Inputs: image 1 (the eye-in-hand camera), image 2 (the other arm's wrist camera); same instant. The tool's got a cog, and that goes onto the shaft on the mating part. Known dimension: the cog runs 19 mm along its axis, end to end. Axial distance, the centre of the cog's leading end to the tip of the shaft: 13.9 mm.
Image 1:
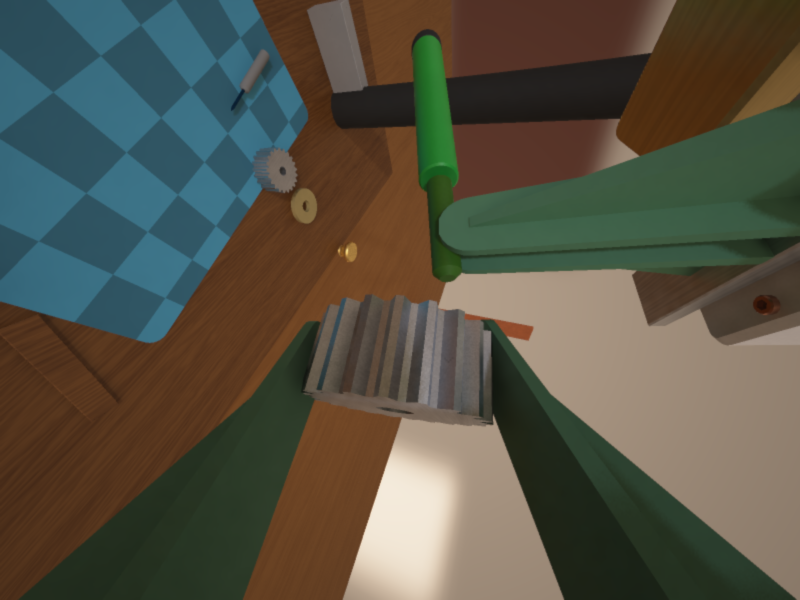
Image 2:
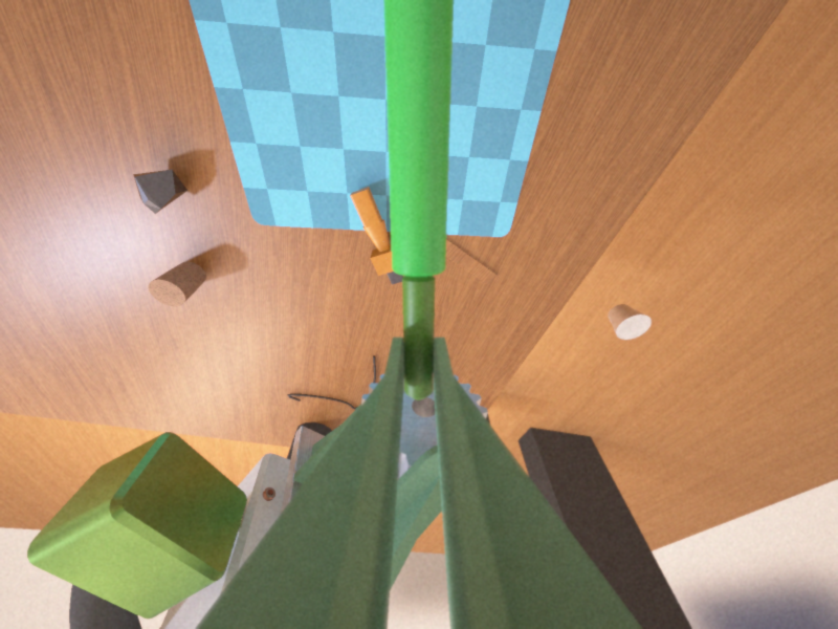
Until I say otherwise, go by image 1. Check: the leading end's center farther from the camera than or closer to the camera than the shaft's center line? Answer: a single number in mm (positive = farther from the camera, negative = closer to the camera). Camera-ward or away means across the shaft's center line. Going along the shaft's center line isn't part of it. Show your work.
Image 1: leading end at (405, 334), shaft at (447, 278)
Image 2: leading end at (424, 406), shaft at (418, 395)
Let g be the gap along the axis, d the offset away from image 1's camera, and s the offset to the right in image 1
s ≈ -12.0 mm
In image 1 it looks 13.7 mm out along the axis: 0.89 g + 0.45 d + 0.04 s = 13.7
In image 2 it looks 2.1 mm across the axis (right is positive): 0.99 d + 0.15 s = 2.1
Solving: g = 13.9 mm, d = 3.9 mm
Answer: 3.9
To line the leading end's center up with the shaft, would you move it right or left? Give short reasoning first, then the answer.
Leading end at (405, 334), shaft at (447, 278)
Gap along the axis ≈ 13.9 mm
Pushed straight on, it lands at (404, 287)
Its miss has a component of 43.3 px left
Scale that way ≈ 3.59 px/mm
Offset = 43.3 / 3.59 = 12.1 mm
Answer: right
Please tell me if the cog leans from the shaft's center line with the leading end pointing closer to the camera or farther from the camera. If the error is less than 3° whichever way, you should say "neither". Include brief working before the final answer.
If it were straight, the cog would be seen about 74° from end-on
It's seen about 70° from end-on
Its rear end leans 74 - 70 = 4° closer to the camera, so its leading end points farther from the camera
Answer: farther
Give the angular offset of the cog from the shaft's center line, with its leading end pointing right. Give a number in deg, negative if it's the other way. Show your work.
Leading end at (405, 334)
10 mm back along its center line: (400, 372)
If it were straight, that would be at (406, 372)
The difference has a component of 5.9 px left
At about 3.97 px/mm, that's 5.9 / 3.97 = 1.5 mm
Its rear end leans asin(1.5 / 10) = 9° that way, so its leading end points right
Answer: 9
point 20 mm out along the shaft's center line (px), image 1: (454, 352)
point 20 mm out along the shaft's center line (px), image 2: (418, 449)
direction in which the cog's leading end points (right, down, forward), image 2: [0.10, -0.89, -0.45]
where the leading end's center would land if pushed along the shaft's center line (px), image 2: (425, 371)
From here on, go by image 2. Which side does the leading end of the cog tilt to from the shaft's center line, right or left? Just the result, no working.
right
